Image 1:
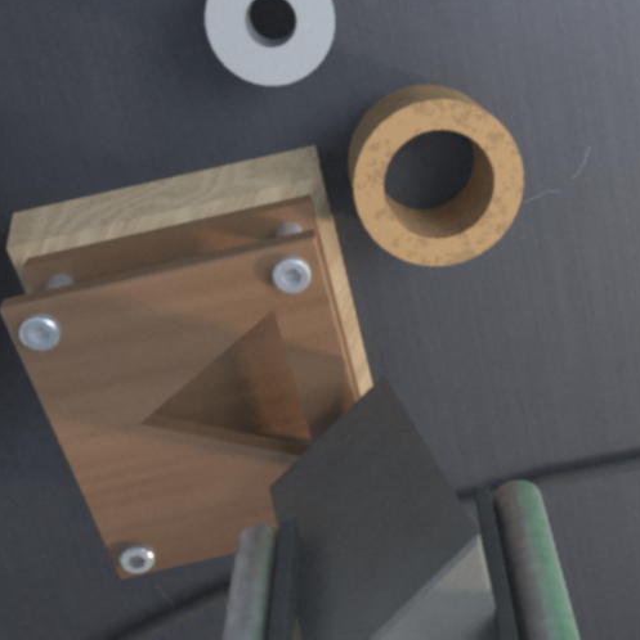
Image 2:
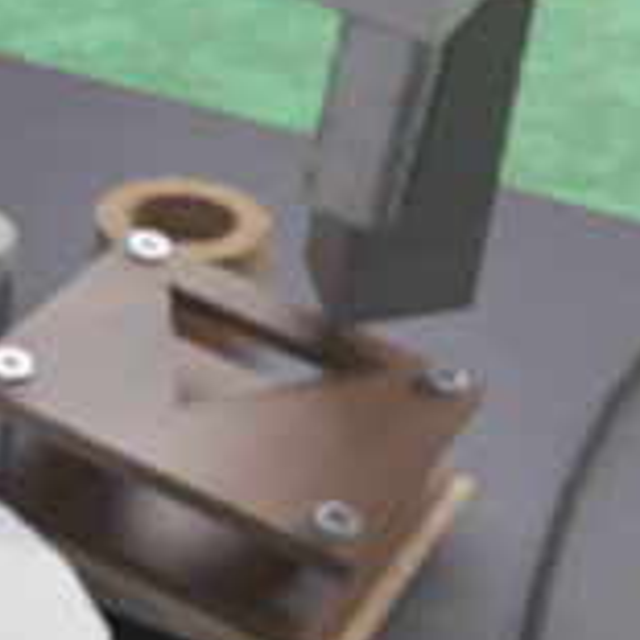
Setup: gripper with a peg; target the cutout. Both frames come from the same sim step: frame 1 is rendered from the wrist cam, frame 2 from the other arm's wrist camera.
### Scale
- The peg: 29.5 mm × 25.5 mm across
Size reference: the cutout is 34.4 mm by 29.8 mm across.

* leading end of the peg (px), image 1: x=357, y=456
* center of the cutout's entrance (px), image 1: x=244, y=399
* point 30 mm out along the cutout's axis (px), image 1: x=239, y=509
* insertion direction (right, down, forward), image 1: [-0.12, -0.43, 0.90]
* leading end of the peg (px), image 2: x=367, y=301
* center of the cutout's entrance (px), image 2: x=234, y=349
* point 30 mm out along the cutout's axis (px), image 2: x=277, y=185
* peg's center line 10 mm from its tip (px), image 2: x=378, y=242
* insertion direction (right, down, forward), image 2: [-0.18, 0.80, 0.57]
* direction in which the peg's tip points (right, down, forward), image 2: [-0.12, 0.91, 0.41]
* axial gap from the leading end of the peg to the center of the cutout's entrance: 6.6 mm
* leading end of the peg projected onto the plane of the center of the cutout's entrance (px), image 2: x=357, y=334
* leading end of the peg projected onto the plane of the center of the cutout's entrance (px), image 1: x=354, y=435
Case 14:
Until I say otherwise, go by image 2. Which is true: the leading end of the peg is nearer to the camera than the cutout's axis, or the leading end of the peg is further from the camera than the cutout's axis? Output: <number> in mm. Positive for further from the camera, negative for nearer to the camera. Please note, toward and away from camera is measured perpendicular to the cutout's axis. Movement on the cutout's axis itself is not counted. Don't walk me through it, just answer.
+13.7
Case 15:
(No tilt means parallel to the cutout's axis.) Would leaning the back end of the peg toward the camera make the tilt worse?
No
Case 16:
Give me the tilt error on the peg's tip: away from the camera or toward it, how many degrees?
Toward the camera, 10°
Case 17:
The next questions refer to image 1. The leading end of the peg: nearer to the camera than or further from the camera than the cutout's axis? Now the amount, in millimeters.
9.9 mm further
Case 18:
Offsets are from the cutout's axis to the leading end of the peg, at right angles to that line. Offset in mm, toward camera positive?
-9.9 mm
